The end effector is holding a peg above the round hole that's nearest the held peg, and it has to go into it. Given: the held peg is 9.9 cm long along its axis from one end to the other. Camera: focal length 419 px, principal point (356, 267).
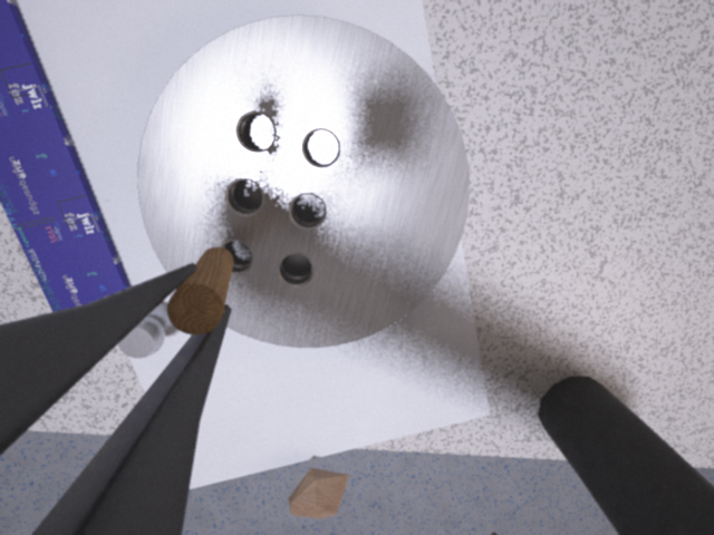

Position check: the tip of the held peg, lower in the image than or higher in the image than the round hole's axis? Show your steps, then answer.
Tip at (217, 262), round hole at (234, 257)
Gap along the axis ≈ 29.0 mm
Pushed straight in, it lands at (228, 249)
Its miss has a component of 8.4 px toward the top of the picture
Scale that way ≈ 1.57 px/mm
Offset = 8.4 / 1.57 = 5.4 mm
Answer: higher
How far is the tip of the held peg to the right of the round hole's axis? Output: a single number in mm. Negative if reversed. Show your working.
Tip at (217, 262), round hole at (234, 257)
Gap along the axis ≈ 29.0 mm
Pushed straight in, it lands at (228, 249)
Its miss has a component of 5.3 px to the left
Scale that way ≈ 1.65 px/mm
Offset = 5.3 / 1.65 = 3.2 mm
Answer: -3.2
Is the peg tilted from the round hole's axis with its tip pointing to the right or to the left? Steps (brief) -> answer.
Tip at (217, 262)
50 mm back along its center line: (209, 280)
If it were straight, that would be at (188, 293)
The difference has a component of 20.9 px to the right
At about 2.35 px/mm, that's 20.9 / 2.35 = 8.9 mm
Its rear end leans asin(8.9 / 50) = 10° that way, so its tip points to the left
Answer: left
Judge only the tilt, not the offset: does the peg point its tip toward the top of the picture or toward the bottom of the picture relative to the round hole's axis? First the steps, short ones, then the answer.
Tip at (217, 262)
50 mm back along its center line: (209, 280)
If it were straight, that would be at (188, 293)
The difference has a component of 12.4 px toward the top of the picture
At about 2.18 px/mm, that's 12.4 / 2.18 = 5.7 mm
Its rear end leans asin(5.7 / 50) = 7° that way, so its tip points toward the bottom of the picture
Answer: down
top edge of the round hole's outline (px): (233, 241)
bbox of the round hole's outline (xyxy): [218, 241, 251, 273]
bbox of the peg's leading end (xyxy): [200, 246, 233, 277]
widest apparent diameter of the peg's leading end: 33 px
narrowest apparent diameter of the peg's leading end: 31 px
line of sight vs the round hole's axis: 19 degrees
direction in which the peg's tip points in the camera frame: [-0.25, -0.17, 0.95]
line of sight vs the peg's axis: 10 degrees
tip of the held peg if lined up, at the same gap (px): (224, 271)
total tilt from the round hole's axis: 12 degrees
